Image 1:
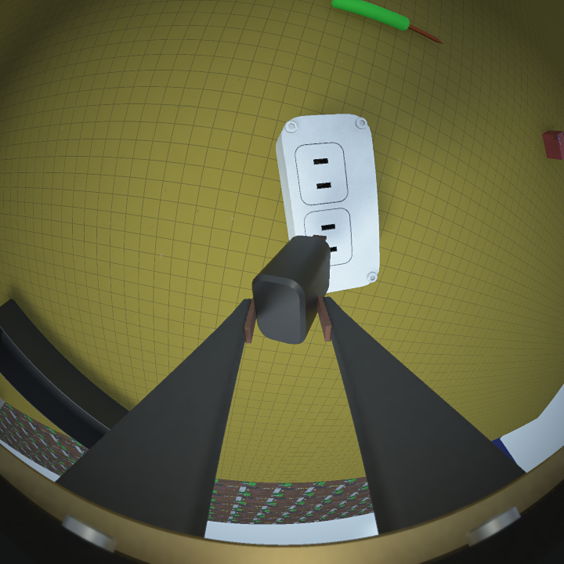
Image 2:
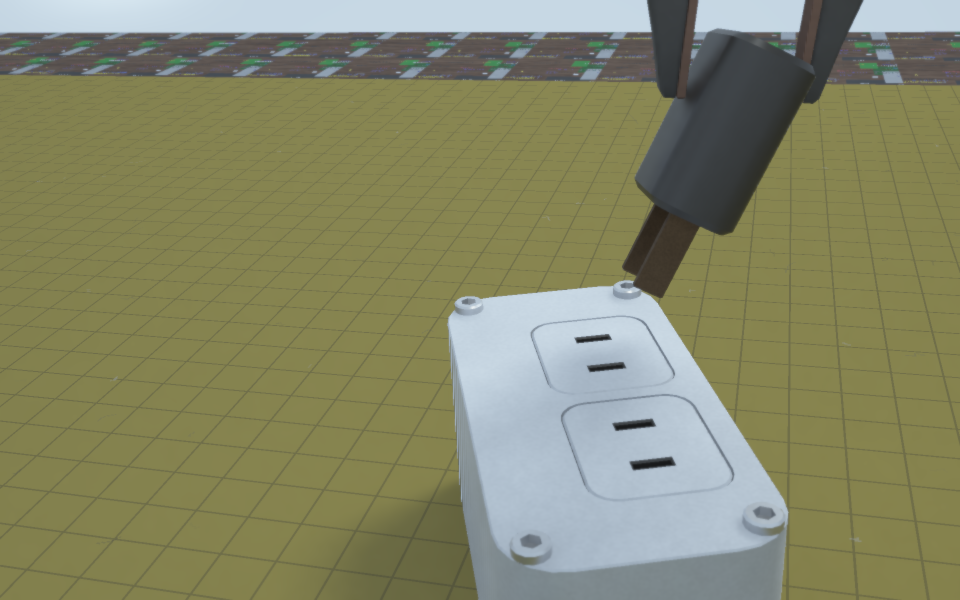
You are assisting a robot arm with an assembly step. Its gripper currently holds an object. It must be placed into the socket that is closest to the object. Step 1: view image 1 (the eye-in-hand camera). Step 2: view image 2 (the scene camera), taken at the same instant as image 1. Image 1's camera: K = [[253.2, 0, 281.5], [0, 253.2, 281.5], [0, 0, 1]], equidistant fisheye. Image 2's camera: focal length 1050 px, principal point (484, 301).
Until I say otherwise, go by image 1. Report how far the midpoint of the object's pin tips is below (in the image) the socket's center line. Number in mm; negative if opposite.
+1.4
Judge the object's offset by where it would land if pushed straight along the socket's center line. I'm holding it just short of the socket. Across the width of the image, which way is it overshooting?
To the left.
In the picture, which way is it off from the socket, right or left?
left
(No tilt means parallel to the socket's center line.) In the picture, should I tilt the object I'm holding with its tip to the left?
Yes
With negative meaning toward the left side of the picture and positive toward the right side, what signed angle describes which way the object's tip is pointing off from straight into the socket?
+28°
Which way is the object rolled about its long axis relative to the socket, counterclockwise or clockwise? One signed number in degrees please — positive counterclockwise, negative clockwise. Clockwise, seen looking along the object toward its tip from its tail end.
-6
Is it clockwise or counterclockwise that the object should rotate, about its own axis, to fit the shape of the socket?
Counterclockwise
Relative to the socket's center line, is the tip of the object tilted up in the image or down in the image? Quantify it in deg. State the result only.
Up, 10°
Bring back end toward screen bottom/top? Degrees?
Toward screen top, 10°
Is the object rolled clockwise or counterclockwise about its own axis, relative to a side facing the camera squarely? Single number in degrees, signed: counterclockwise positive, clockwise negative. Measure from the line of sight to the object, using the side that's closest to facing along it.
+29
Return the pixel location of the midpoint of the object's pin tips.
(320, 248)
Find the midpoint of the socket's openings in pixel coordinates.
(329, 238)
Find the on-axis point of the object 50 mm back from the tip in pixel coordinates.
(279, 312)
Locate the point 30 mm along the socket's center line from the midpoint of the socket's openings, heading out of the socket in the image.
(347, 255)
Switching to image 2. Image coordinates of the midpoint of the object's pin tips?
(640, 283)
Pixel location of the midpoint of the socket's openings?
(599, 352)
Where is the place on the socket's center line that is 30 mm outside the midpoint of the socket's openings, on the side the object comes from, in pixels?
(598, 217)
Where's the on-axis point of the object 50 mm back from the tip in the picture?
(759, 53)
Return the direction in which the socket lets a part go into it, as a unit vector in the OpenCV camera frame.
[0.05, 0.90, 0.43]
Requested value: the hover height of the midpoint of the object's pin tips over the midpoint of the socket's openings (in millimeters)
14.8 mm
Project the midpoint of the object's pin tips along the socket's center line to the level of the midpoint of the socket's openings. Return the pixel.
(639, 347)
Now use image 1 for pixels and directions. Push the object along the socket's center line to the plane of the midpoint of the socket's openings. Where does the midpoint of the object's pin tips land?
(313, 241)
